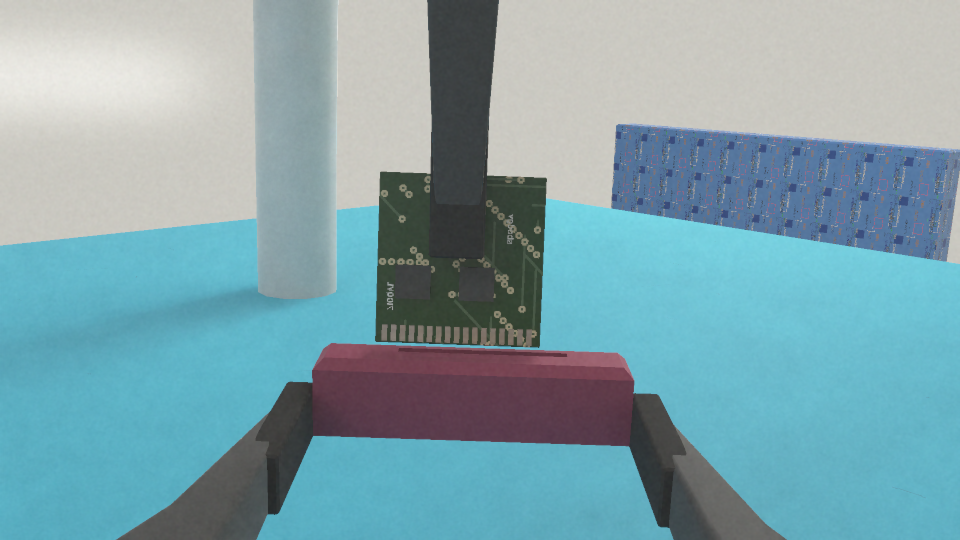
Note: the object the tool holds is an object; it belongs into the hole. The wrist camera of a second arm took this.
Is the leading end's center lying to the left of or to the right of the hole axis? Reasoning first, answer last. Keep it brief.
Leading end at (457, 344), hole at (482, 352)
Gap along the axis ≈ 1.4 mm
Pushed straight in, it lands at (457, 350)
Its miss has a component of 25.6 px to the left
Scale that way ≈ 4.5 px/mm
Offset = 25.6 / 4.5 = 5.7 mm
=> Left
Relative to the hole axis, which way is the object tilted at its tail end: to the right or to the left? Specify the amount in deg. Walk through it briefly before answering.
Leading end at (457, 344)
10 mm back along its center line: (459, 299)
If it were straight, that would be at (458, 301)
The difference has a component of 0.2 px to the right
At about 4.53 px/mm, that's 0.2 / 4.53 = 0.0 mm
Its tail end leans asin(0.0 / 10) = 0° that way
=> 0°
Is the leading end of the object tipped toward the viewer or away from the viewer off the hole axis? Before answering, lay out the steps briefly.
If it were straight, the object would be seen about 71° from end-on
It's seen about 81° from end-on
Its tail end leans 81 - 71 = 10° away from the viewer, so its leading end points toward the viewer
=> Toward
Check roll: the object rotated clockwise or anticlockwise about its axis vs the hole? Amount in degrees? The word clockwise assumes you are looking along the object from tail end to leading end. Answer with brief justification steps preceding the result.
Across its leading end, its midline runs from (375, 341) to (539, 347)
Matched to the hole, that would run from (375, 341) to (539, 347)
So it's rolled about 0°
=> 0°
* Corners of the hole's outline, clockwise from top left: (399, 347), (566, 353), (567, 357), (398, 351)
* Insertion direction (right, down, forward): [-0.03, 0.97, 0.25]
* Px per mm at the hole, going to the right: 4.5
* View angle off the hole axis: 71°
